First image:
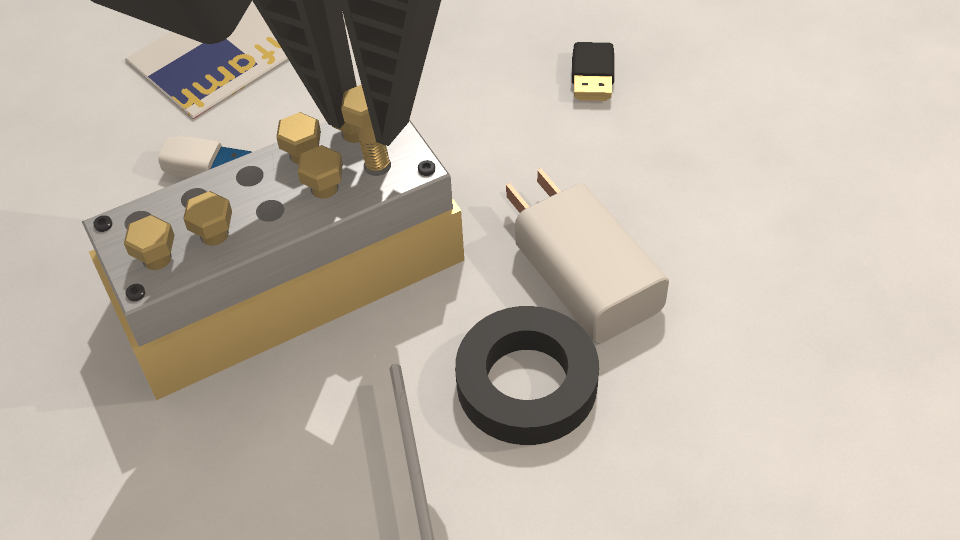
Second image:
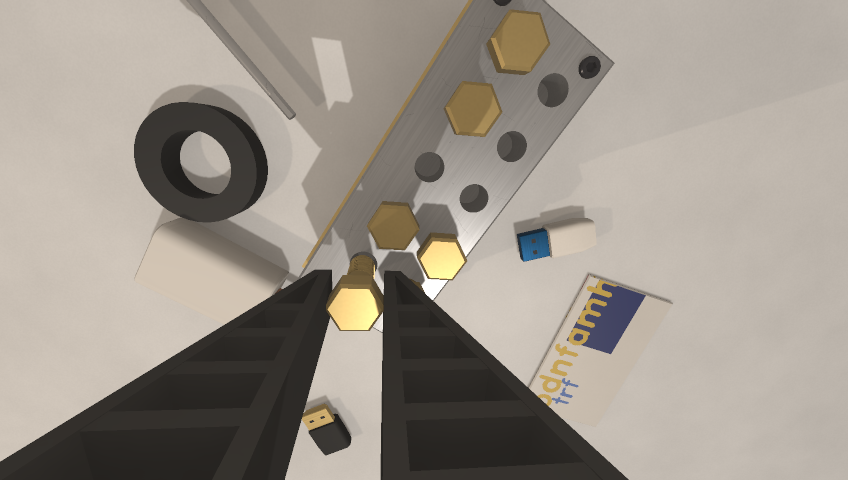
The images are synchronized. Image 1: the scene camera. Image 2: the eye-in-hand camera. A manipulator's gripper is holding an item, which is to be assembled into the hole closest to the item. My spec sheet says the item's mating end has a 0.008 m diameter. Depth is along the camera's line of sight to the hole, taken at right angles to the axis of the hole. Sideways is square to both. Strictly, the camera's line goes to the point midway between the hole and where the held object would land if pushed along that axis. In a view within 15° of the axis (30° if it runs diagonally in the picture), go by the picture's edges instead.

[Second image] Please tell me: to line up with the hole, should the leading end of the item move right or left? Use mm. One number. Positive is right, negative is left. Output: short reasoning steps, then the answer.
Tip at (362, 266), hole at (363, 264)
Gap along the axis ≈ 1.5 mm
Pushed straight in, it lands at (363, 264)
Its miss has a component of 0.5 px left
Scale that way ≈ 3.18 px/mm
Offset = 0.5 / 3.18 = 0.2 mm
=> 0.2
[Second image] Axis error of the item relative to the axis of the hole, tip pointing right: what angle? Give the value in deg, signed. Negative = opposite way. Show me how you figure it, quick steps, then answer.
Tip at (362, 266)
20 mm back along its center line: (357, 295)
If it were straight, that would be at (351, 295)
The difference has a component of 5.4 px right
At about 3.92 px/mm, that's 5.4 / 3.92 = 1.4 mm
Its back end leans asin(1.4 / 20) = 4° that way, so its tip points left
=> -4
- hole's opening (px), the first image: (377, 165)
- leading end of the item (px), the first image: (377, 162)
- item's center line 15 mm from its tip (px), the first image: (369, 128)
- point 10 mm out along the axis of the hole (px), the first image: (374, 143)
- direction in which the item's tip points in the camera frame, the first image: [0.09, 0.63, 0.77]
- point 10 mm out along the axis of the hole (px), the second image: (358, 277)
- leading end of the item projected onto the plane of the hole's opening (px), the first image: (377, 165)
